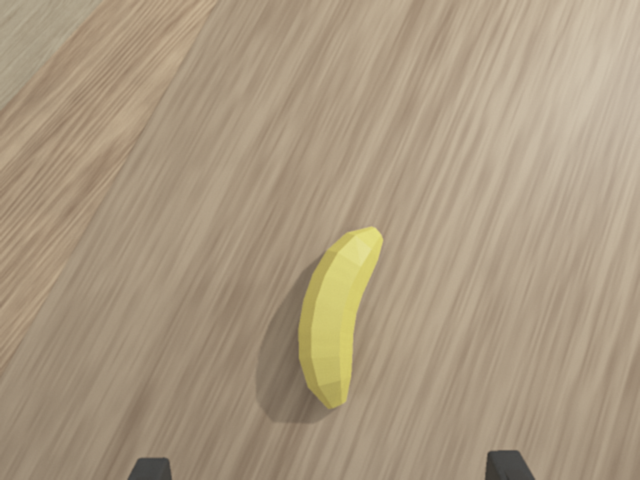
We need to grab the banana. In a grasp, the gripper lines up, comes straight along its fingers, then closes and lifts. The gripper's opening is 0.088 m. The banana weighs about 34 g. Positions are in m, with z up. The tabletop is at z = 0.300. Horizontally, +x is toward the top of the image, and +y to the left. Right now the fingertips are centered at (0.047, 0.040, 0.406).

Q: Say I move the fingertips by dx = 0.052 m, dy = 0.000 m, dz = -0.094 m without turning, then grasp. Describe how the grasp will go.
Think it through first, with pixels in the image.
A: Open fingertips: (239, 315) and (412, 311)
Their height above the table: 0.011 m
Way in: clear.
The fingers overlap it by 0.018 m from their tips.
Width at the pads: 0.029 m
Once gripped, the pads press on it head-on.
Weight: about 34 g
Center of mass: (336, 308)
The pads can hold that.
Answer: It's held firmly, and lifts cleanly.
